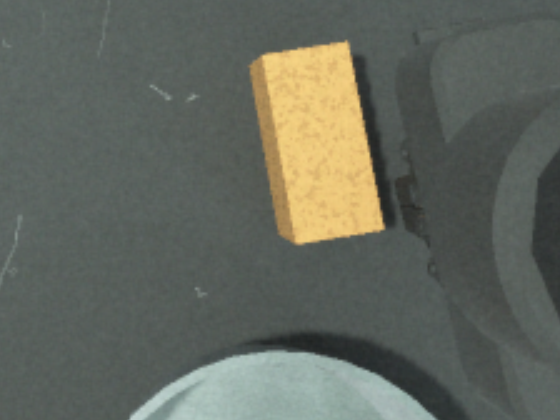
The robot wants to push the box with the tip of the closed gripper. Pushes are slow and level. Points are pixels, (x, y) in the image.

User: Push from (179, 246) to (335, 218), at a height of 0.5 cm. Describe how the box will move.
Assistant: It slides, and turns counterclockwise by about 45° (seen from above).
